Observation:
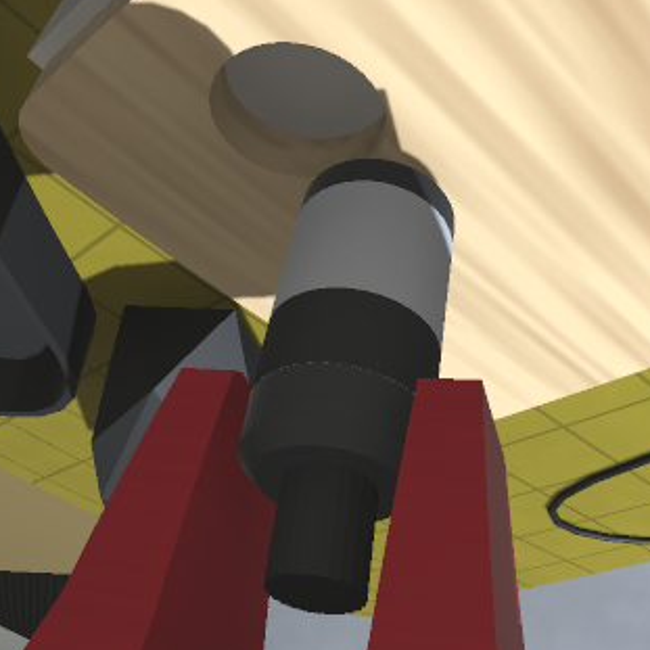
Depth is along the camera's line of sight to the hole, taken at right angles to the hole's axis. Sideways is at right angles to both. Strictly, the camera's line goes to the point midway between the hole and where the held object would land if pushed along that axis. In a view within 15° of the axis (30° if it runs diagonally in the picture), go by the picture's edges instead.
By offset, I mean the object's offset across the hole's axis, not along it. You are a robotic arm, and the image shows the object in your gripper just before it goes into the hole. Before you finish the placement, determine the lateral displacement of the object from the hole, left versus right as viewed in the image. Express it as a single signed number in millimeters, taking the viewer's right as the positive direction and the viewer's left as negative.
+13.2 mm
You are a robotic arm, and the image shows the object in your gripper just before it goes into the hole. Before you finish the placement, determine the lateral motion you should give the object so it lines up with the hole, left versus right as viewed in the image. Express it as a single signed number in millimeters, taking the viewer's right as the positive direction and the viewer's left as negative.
-13.2 mm
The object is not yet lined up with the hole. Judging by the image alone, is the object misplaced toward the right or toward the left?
Toward the right
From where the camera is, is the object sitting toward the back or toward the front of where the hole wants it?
back
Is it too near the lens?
No
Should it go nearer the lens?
Yes
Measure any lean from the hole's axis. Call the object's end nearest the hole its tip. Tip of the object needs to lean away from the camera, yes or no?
No
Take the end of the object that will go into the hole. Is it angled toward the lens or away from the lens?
Away from the lens
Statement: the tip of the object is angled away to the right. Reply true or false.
true
